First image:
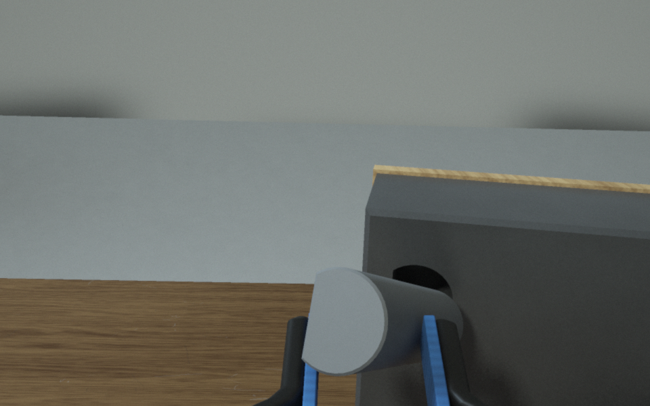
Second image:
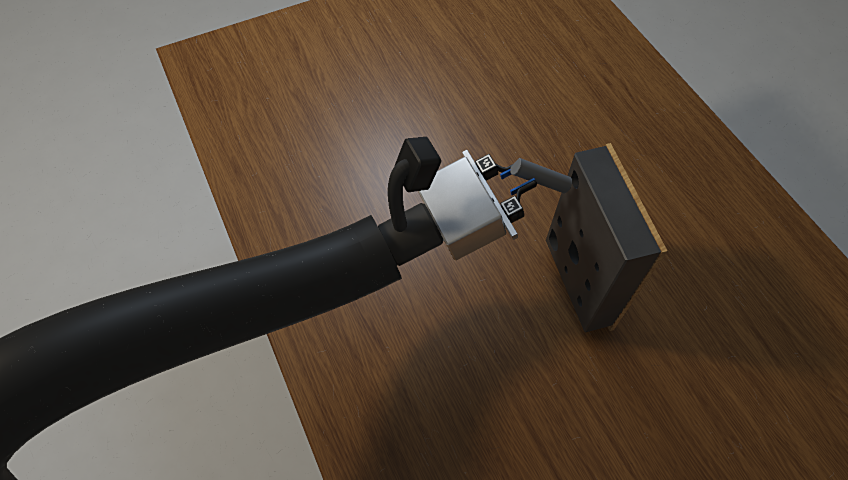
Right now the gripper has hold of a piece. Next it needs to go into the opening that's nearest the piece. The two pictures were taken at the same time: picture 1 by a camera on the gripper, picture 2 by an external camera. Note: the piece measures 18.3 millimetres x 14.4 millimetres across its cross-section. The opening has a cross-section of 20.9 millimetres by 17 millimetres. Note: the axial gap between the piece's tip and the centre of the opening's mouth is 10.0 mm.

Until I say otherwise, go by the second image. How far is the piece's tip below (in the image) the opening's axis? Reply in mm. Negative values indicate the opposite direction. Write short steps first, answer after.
Leading end at (566, 185), opening at (574, 178)
Gap along the axis ≈ 10.0 mm
Pushed straight in, it lands at (575, 183)
Its miss has a component of 4.2 px down in the image
Scale that way ≈ 0.96 px/mm
Offset = 4.2 / 0.96 = 4.4 mm
=> 4.4
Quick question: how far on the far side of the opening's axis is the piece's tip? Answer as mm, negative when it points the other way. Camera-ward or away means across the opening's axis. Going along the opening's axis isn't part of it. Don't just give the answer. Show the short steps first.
The second image: leading end at (566, 185), opening at (574, 178)
The first image: leading end at (428, 324), opening at (414, 299)
Let g be the gap along the axis, d the offset away from the second image's camera, and s the offset downward in the second image
s ≈ 4.4 mm
In the second image it looks 9.0 mm out along the axis: 0.93 g + 0.37 d = 9.0
In the first image it looks 6.1 mm out along the axis: 0.46 g + 0.75 d + 0.47 s = 6.1
Solving: g = 10.0 mm, d = -0.7 mm
=> -0.7
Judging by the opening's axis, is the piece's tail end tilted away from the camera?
No
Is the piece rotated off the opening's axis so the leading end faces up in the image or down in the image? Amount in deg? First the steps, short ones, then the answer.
Leading end at (566, 185)
50 mm back along its center line: (527, 170)
If it were straight, that would be at (521, 195)
The difference has a component of 23.1 px up in the image
At about 0.98 px/mm, that's 23.1 / 0.98 = 23.6 mm
Its tail end leans asin(23.6 / 50) = 28° that way, so its leading end points down in the image
=> Down, 28°
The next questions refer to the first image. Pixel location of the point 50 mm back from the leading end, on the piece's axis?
(363, 321)
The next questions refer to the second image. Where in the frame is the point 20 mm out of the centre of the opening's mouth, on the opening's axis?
(556, 183)
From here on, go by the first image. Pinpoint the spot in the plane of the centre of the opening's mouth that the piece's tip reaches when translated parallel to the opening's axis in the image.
(429, 306)
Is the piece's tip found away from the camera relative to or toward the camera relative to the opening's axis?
Away
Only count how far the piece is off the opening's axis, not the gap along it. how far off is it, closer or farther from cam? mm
farther, 1.8 mm
